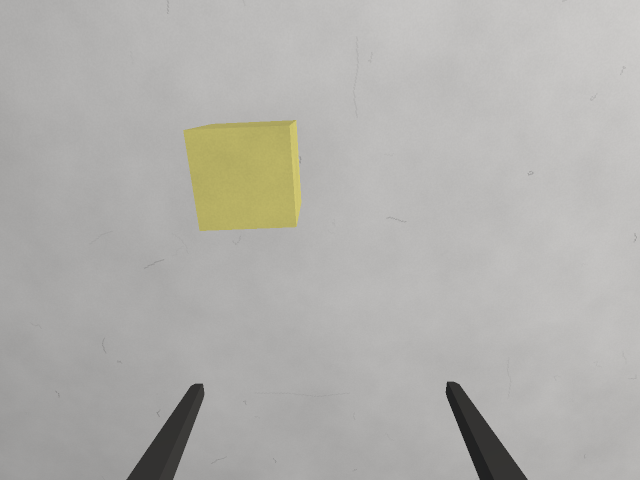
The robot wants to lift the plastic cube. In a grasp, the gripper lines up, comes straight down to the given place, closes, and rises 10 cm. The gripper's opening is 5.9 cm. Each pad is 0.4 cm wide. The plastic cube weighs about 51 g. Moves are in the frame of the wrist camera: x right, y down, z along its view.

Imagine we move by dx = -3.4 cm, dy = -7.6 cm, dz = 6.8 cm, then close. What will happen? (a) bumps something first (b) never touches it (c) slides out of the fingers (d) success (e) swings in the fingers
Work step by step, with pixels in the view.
Open fingertips: [172, 146] and [311, 144]
Their height above the table: 1.5 cm
Way in: clear.
The fingers overlap it by 2.3 cm from their tips.
Width at the pads: 3.8 cm
Once gripped, the pads press on it head-on.
Weight: about 51 g
Center of mass: [251, 171], 1.1 cm horizontally from the middle of where it's gripped
The pads can hold that.
Answer: d
